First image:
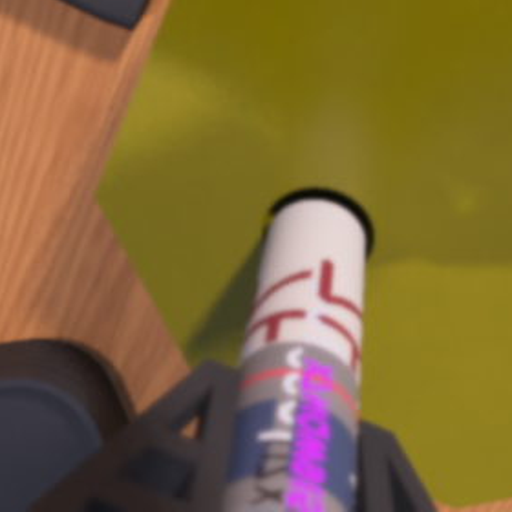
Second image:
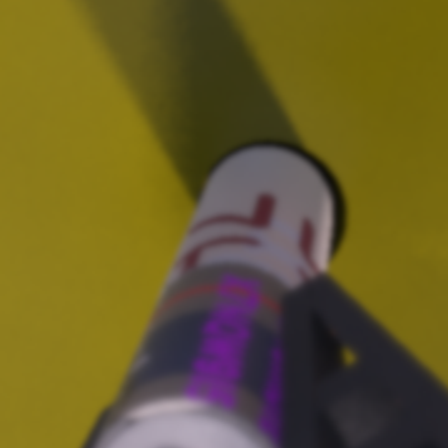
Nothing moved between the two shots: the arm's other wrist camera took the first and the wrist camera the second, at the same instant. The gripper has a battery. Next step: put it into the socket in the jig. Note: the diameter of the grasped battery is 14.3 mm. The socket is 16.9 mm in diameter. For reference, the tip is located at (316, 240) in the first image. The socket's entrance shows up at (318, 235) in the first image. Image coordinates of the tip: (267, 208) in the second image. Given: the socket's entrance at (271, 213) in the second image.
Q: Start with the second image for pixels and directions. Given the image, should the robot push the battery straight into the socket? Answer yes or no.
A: Yes. It's lined up and straight, so push it straight in.
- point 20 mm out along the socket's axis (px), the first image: (305, 329)
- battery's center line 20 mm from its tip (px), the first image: (303, 334)
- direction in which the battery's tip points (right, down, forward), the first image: [0.08, -0.40, 0.91]
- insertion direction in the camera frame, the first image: [0.08, -0.40, 0.91]
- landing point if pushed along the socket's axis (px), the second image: (267, 207)
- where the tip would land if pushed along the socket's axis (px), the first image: (316, 239)
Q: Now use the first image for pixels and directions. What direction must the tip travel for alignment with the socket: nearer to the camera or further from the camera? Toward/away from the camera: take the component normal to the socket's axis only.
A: nearer
